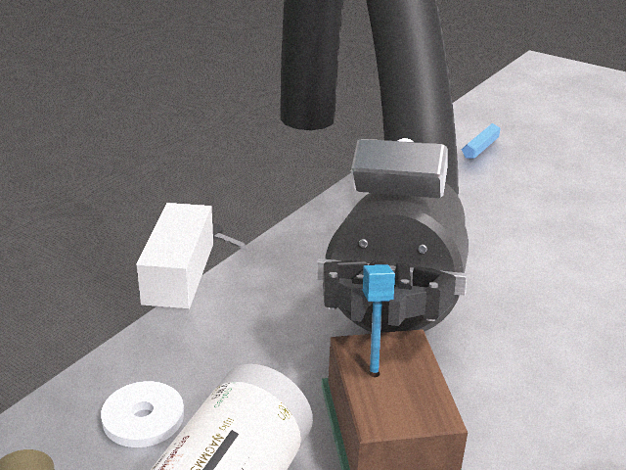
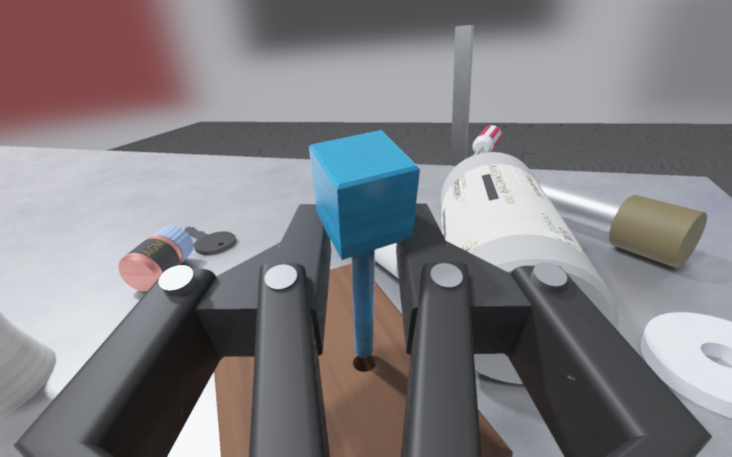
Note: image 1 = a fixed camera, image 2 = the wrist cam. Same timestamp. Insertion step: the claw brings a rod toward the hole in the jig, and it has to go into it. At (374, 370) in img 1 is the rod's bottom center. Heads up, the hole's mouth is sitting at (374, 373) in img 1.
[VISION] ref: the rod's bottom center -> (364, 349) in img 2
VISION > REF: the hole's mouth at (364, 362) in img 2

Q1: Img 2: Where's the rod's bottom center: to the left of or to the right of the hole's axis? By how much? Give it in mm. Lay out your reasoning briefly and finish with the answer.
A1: Bottom at (364, 349), hole at (364, 362)
Gap along the axis ≈ 3.2 mm
Pushed straight in, it lands at (364, 357)
Its miss has a component of 0.7 px to the right
Scale that way ≈ 3.83 px/mm
Offset = 0.7 / 3.83 = 0.2 mm
Final answer: right, 0.2 mm
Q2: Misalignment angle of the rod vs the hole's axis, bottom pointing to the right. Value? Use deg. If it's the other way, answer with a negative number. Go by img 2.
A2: -3
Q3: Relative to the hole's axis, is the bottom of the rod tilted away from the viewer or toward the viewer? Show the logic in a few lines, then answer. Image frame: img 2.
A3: If it were straight, the rod would be seen about 44° from end-on
It's seen about 30° from end-on
Its back end leans 44 - 30 = 14° toward the viewer, so its bottom points away from the viewer
Final answer: away
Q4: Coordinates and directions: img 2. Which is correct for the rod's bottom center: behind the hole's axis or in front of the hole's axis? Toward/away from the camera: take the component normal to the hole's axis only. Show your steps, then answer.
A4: Img 2: bottom at (364, 349), hole at (364, 362)
Img 1: bottom at (374, 370), hole at (374, 373)
Let g be the gap along the axis, d the offset away from img 2's camera, and s the offset to the right in img 2
s ≈ 0.2 mm
In img 2 it looks 3.2 mm out along the axis: 0.68 g + 0.74 d = 3.2
In img 1 it looks 1.4 mm out along the axis: 0.75 g - 0.67 d + 0.03 s = 1.4
Solving: g = 3.1 mm, d = 1.4 mm
Final answer: behind
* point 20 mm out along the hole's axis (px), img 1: (377, 344)
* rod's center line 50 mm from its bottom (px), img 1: (378, 282)
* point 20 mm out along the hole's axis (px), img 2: (358, 301)
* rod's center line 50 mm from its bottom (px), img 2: (362, 192)
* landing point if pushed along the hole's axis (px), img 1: (373, 374)
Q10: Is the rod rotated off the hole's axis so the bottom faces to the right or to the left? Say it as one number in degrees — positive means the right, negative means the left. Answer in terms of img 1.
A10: 2
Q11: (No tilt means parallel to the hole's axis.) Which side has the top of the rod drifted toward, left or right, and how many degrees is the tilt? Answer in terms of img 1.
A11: Left, 2°
